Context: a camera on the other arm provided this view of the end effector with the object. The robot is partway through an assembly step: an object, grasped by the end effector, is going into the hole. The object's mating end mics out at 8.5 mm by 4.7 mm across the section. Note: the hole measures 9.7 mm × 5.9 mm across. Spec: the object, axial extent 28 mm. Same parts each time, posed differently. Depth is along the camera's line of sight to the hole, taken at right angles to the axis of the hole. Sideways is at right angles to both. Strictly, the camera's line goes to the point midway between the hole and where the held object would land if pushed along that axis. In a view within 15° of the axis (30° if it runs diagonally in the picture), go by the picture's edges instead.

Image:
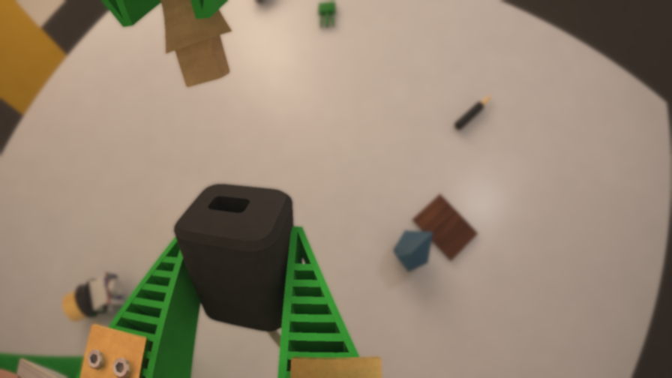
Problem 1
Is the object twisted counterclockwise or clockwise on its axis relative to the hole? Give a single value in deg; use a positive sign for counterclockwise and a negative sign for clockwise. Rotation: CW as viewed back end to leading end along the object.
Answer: 0
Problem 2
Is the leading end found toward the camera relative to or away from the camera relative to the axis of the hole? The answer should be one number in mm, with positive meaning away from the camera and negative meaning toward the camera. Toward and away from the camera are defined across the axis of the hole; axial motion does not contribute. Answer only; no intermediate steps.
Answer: -1.8
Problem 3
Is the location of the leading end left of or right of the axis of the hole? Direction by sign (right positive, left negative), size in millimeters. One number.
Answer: -0.8
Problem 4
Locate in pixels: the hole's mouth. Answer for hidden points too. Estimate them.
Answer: (228, 204)
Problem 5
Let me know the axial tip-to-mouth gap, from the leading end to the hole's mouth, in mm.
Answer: 29.8

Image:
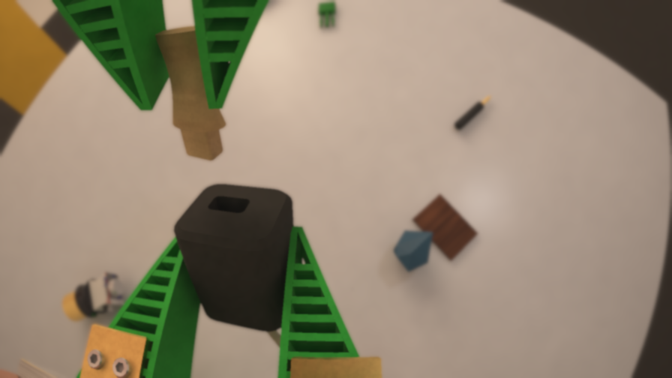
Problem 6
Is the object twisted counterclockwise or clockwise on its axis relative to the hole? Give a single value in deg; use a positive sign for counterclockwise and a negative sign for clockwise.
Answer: -12
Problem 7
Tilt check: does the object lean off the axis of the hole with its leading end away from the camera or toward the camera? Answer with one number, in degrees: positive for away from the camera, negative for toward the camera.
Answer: 6
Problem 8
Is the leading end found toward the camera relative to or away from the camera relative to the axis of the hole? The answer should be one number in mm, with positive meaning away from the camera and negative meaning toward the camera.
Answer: 4.0
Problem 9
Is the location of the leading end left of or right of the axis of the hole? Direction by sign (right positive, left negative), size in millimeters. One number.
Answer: -3.5
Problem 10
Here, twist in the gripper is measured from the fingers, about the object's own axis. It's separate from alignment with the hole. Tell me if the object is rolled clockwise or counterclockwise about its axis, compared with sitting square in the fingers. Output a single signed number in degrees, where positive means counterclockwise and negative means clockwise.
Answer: -26
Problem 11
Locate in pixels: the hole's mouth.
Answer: (228, 204)
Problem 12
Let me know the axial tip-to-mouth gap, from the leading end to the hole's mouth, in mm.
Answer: 12.2

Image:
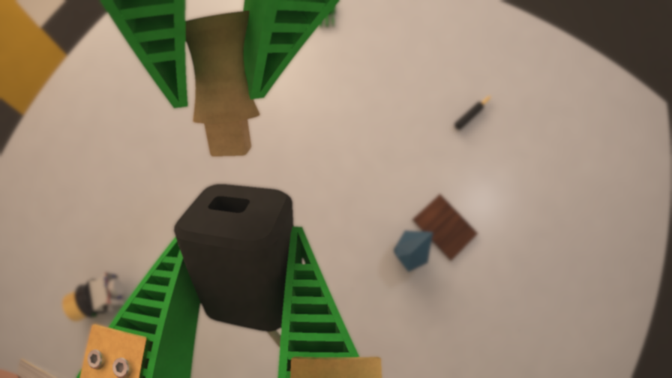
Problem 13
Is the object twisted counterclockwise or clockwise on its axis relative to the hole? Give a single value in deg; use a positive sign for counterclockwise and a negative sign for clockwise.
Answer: 4
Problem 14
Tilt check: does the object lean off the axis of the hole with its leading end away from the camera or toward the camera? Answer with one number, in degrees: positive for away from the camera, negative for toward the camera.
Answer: -3
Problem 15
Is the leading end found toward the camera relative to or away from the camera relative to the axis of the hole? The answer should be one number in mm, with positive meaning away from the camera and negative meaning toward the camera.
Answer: -1.7
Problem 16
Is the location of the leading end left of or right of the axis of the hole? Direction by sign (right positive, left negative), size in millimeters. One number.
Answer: 2.3
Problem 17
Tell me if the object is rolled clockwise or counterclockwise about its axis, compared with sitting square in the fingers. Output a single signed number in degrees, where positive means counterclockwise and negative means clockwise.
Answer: -31
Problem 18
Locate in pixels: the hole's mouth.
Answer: (228, 204)
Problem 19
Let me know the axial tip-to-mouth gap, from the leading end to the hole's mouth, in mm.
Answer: 14.0

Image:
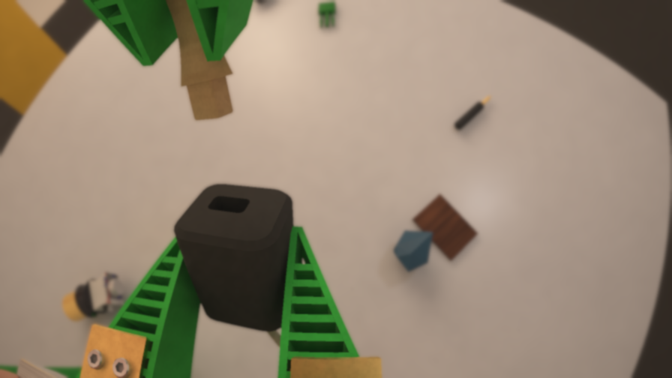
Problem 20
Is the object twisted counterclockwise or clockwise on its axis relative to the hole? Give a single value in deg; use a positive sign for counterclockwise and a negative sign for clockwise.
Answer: -20
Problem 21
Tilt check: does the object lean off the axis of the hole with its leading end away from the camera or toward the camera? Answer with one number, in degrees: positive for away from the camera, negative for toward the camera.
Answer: -8
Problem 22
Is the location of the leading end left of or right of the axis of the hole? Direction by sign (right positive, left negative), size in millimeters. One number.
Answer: -0.5
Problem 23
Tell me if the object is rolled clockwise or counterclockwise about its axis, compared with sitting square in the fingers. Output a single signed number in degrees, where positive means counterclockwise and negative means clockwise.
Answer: -20
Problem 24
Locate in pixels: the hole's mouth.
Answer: (228, 204)
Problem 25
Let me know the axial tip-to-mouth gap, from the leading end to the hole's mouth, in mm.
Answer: 21.7

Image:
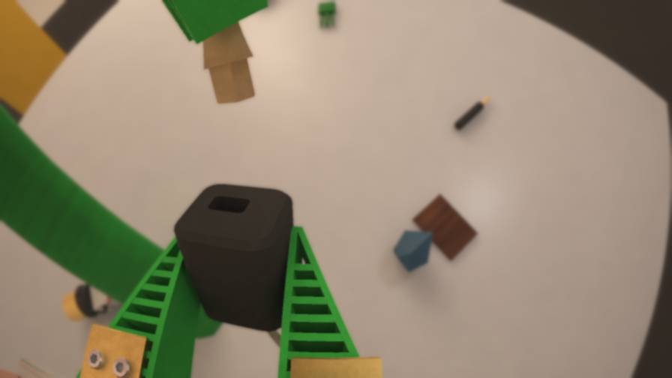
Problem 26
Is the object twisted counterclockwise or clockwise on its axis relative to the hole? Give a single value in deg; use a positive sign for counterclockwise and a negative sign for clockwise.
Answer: -31
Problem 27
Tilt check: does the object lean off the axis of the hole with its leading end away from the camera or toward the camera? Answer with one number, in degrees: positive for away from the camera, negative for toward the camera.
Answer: -8
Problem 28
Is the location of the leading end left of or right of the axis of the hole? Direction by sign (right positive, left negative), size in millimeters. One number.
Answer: 4.4
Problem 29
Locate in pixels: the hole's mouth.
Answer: (228, 204)
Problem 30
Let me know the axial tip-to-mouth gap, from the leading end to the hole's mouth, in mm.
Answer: 24.9

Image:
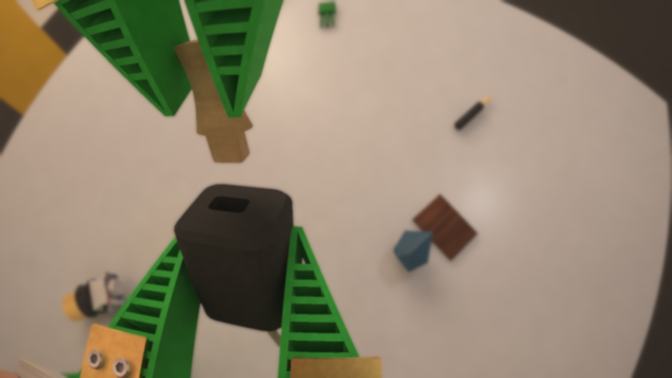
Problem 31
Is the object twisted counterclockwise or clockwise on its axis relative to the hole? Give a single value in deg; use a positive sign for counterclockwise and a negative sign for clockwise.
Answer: -5
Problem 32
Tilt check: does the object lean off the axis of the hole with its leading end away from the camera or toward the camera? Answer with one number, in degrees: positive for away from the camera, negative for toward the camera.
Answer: 2
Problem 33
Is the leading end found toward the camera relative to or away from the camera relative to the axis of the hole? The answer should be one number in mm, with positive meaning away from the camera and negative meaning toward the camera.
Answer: 4.4
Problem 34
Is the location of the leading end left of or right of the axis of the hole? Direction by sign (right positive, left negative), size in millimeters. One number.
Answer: 2.4
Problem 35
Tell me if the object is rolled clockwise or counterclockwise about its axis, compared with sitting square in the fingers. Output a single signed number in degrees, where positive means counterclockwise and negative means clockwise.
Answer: -4
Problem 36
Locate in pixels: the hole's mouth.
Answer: (228, 204)
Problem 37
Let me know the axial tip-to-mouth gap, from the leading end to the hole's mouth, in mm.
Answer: 9.7

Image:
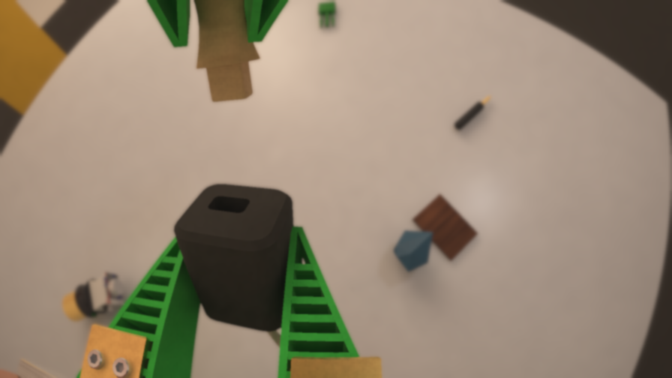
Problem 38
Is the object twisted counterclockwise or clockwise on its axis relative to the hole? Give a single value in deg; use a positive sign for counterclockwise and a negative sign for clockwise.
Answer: -1
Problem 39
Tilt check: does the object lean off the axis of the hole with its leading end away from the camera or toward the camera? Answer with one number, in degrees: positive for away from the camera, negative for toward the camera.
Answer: -2
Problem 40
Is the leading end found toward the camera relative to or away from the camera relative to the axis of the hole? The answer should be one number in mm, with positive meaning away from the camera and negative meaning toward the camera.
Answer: 3.5
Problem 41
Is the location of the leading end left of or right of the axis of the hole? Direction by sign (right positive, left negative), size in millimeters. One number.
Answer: 3.9
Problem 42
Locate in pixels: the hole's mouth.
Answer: (228, 204)
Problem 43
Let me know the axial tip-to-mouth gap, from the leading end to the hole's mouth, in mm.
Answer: 24.3
